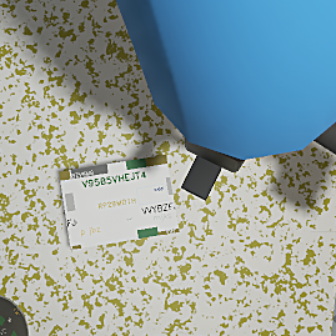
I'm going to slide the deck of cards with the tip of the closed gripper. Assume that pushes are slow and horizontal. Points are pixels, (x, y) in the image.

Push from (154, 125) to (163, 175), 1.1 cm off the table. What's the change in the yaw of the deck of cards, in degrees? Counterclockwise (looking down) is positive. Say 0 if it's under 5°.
-21
